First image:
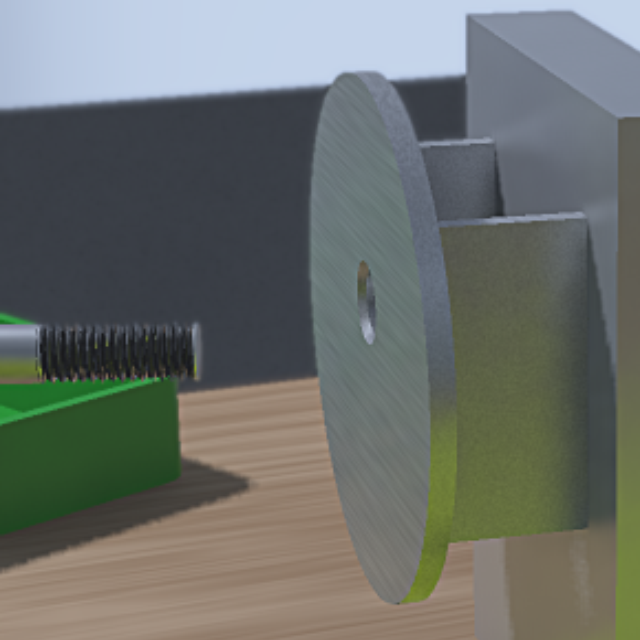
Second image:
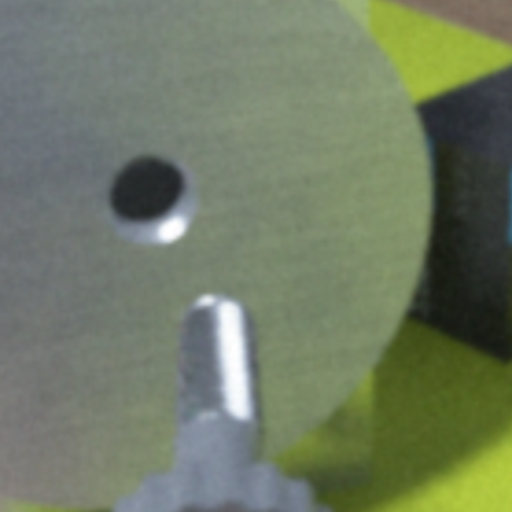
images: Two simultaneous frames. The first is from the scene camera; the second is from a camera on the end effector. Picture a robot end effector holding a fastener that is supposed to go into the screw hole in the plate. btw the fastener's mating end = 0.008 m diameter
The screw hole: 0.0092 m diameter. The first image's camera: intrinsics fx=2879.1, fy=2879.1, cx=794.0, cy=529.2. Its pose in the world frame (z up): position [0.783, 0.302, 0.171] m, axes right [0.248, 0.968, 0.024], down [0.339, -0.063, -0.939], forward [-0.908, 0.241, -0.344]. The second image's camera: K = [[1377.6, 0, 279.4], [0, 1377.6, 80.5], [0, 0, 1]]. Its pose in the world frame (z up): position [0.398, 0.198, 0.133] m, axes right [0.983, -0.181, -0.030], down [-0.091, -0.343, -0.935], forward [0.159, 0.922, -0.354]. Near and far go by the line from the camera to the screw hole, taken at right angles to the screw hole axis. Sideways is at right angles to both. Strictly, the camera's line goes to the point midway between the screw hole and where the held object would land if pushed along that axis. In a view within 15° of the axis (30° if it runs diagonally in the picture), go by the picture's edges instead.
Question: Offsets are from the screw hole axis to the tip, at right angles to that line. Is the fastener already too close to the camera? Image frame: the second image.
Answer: No
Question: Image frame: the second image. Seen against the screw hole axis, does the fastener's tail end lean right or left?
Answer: Left
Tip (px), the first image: (199, 351)
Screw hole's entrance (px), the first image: (366, 302)
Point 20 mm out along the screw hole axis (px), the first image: (216, 313)
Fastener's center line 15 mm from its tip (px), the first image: (82, 353)
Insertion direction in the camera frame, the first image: [0.93, -0.10, 0.34]
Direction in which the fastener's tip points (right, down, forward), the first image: [0.99, -0.02, 0.12]
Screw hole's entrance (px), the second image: (151, 199)
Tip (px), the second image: (217, 328)
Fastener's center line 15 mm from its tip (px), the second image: (218, 414)
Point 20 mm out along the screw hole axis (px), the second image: (191, 279)
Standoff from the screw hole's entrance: 22.8 mm
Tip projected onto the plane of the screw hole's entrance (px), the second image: (168, 232)
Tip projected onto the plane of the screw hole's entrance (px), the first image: (370, 338)
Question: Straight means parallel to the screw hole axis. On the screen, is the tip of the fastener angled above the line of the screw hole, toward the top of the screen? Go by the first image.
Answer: No
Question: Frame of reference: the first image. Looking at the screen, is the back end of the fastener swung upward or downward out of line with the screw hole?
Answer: upward
